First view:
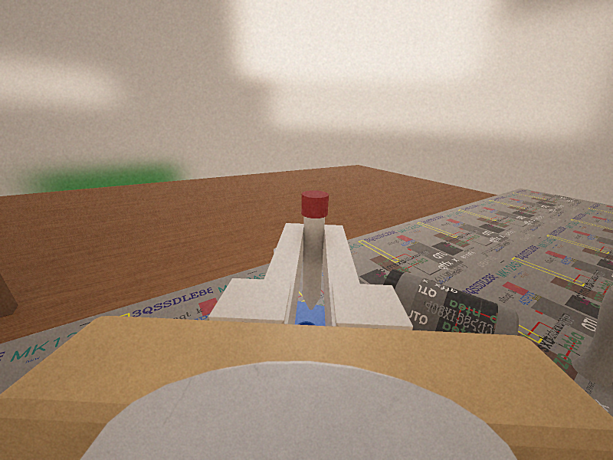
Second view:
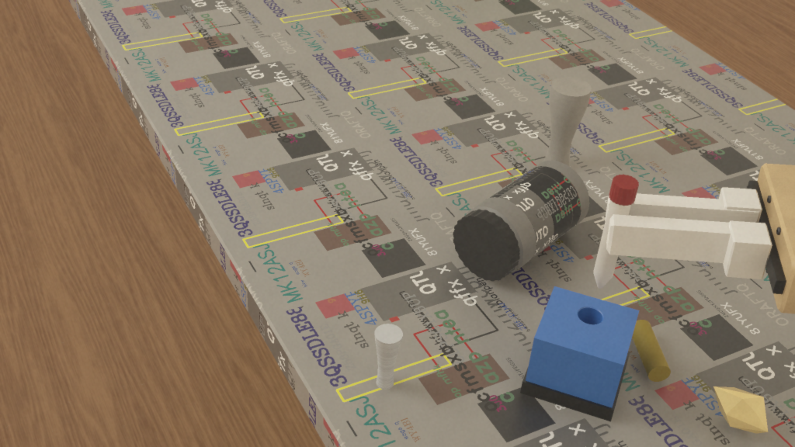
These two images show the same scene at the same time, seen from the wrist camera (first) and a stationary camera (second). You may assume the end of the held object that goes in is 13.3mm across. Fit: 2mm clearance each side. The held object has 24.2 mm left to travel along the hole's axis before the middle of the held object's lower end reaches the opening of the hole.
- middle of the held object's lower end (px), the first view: (310, 308)
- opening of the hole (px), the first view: (306, 330)
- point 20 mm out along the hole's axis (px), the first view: (306, 310)
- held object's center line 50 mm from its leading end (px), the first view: (313, 249)
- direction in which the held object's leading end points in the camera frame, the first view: [-0.03, 0.92, 0.40]
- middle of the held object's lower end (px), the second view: (599, 286)
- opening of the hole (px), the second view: (590, 315)
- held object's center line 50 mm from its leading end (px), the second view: (614, 229)
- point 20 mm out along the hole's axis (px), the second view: (595, 293)
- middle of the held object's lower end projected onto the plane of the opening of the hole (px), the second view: (593, 312)
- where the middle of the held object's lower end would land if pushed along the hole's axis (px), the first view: (310, 332)
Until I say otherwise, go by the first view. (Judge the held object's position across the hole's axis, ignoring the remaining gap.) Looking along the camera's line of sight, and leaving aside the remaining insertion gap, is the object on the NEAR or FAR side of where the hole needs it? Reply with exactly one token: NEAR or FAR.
NEAR
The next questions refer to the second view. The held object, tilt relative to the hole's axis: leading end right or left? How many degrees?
0°
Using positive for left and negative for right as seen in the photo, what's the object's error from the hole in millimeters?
-1.6 mm
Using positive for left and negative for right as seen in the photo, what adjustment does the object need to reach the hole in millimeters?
+1.6 mm
